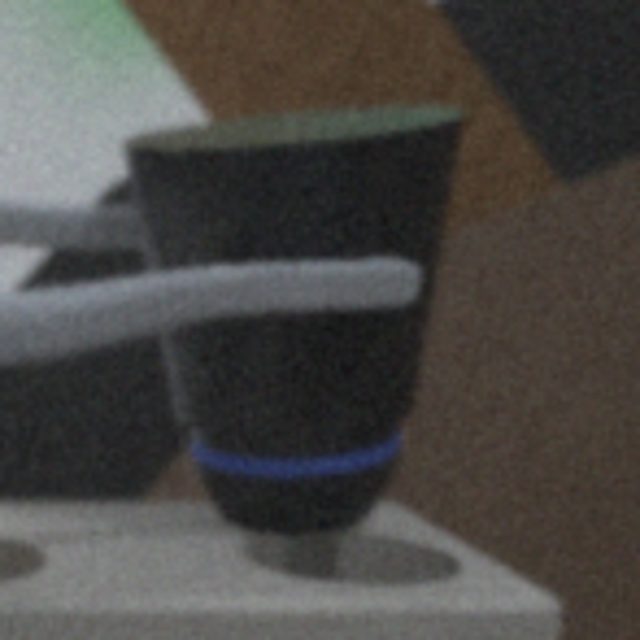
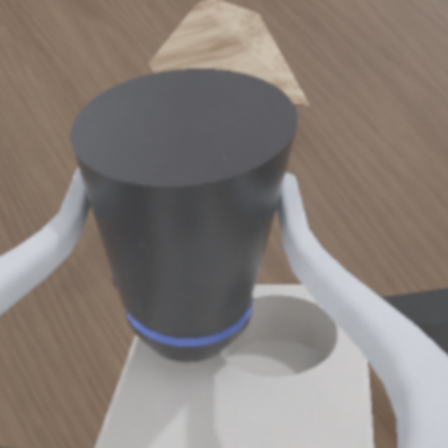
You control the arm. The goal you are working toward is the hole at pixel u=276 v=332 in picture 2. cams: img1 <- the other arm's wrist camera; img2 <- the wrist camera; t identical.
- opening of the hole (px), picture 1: (346, 556)
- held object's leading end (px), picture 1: (295, 509)
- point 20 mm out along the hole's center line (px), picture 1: (361, 382)
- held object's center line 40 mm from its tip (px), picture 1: (288, 186)
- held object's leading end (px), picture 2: (188, 326)
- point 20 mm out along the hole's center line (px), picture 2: (276, 248)
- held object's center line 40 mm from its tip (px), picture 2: (186, 155)
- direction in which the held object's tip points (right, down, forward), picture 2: [0.05, 0.86, 0.52]
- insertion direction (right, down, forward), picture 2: [0.11, 0.91, 0.40]
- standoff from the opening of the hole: 1.5 mm
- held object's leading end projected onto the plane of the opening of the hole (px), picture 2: (189, 332)
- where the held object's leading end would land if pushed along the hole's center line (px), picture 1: (294, 521)
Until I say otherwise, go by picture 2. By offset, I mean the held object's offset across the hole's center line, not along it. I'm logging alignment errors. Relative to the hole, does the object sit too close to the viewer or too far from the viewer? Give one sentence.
It sits too far from the viewer.
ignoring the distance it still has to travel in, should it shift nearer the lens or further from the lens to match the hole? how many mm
nearer the lens, 1.6 mm
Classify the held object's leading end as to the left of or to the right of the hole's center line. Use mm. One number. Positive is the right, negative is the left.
-17.1
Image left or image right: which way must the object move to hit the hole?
Image right
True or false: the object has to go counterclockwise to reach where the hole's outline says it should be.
True.
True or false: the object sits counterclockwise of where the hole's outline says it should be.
False.
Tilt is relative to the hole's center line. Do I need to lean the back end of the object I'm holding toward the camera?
No.
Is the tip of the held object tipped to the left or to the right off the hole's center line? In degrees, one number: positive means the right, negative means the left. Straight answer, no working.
-4
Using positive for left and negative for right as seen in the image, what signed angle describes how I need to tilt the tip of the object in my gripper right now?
-4°
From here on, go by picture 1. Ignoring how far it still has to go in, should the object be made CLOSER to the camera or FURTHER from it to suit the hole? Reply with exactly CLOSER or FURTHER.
CLOSER
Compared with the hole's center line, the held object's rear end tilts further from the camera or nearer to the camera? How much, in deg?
nearer, 7°
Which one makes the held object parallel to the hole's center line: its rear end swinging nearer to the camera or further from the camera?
further
